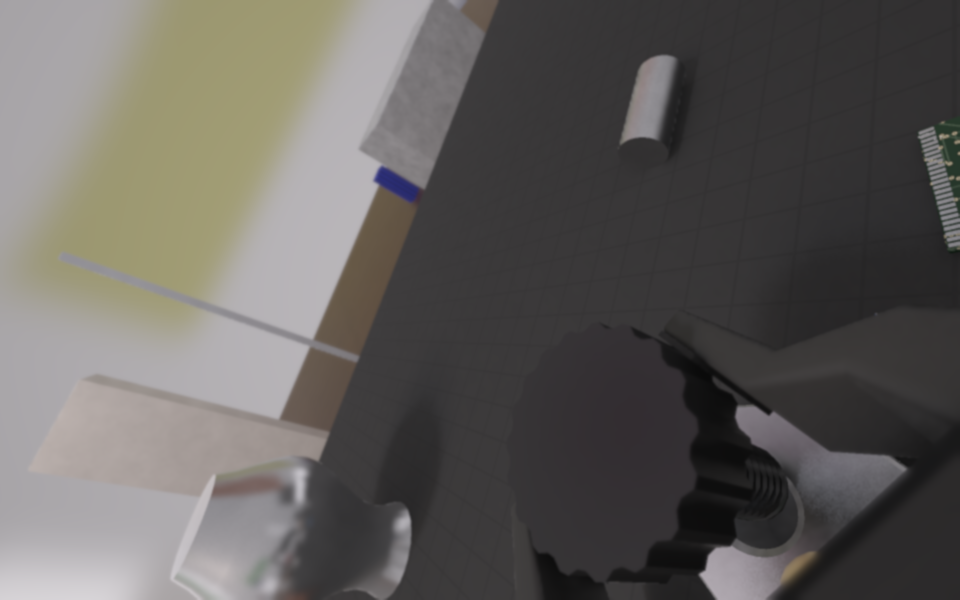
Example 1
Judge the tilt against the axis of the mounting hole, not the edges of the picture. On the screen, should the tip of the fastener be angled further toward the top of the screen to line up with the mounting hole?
No

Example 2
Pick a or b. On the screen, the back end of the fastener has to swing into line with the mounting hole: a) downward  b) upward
b

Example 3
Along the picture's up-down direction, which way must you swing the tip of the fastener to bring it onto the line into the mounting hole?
Downward

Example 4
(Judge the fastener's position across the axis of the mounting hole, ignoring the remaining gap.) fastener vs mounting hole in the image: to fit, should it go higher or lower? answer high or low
low

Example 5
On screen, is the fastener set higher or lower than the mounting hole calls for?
higher
